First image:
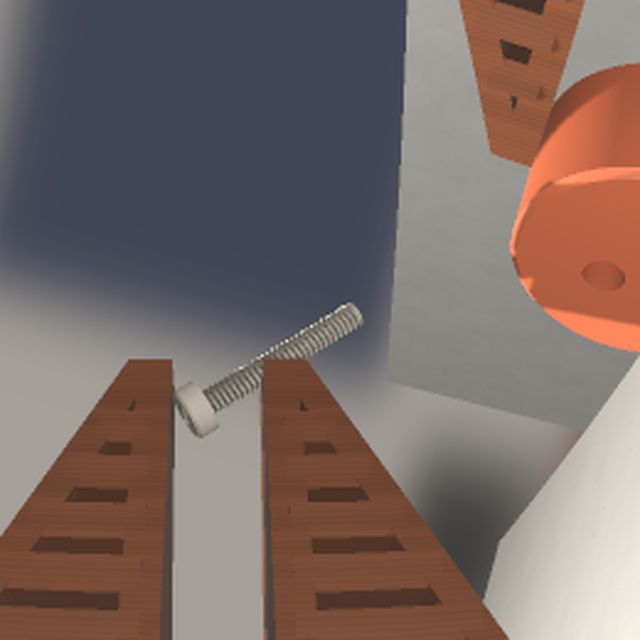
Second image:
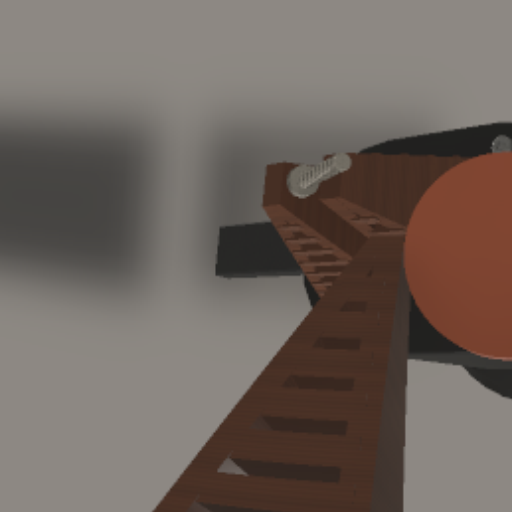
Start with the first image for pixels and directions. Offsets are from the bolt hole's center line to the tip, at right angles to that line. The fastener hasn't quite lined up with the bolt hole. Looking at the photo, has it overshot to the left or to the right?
It has overshot to the left.

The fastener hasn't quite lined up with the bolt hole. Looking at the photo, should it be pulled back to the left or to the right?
It should be pulled back to the right.

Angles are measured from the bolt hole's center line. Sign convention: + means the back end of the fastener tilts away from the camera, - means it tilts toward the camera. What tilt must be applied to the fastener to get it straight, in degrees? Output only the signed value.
-3

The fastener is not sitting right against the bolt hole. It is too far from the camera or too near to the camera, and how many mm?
Too far from the camera, by 15.0 mm.

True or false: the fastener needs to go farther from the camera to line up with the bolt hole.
False

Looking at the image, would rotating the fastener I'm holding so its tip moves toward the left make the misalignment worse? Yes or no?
No
